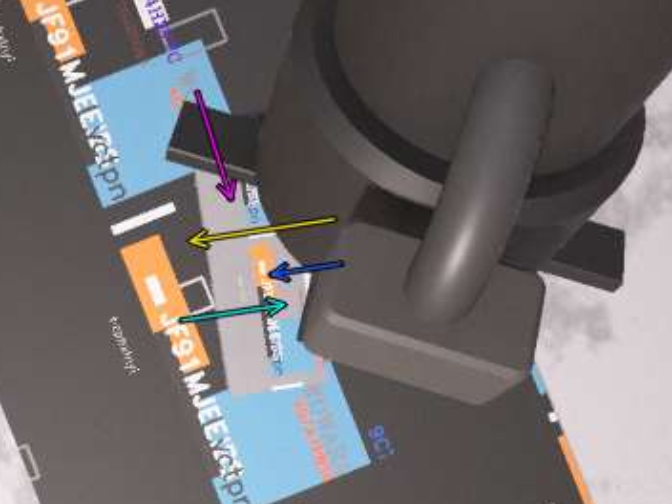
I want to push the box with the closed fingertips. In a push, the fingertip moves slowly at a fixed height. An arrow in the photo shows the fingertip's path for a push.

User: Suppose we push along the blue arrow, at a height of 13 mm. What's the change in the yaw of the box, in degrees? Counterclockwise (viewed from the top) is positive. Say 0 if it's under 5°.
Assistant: 0
